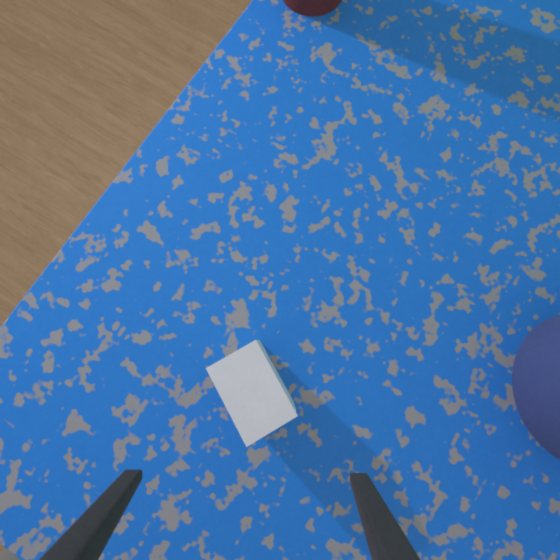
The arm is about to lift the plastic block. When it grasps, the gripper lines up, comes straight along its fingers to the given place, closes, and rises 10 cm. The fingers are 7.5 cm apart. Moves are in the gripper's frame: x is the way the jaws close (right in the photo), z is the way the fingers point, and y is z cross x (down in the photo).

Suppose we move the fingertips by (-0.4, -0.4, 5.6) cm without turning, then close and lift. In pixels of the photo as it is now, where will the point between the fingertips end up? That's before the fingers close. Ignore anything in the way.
(247, 399)

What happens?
It's held firmly, and lifts cleanly.
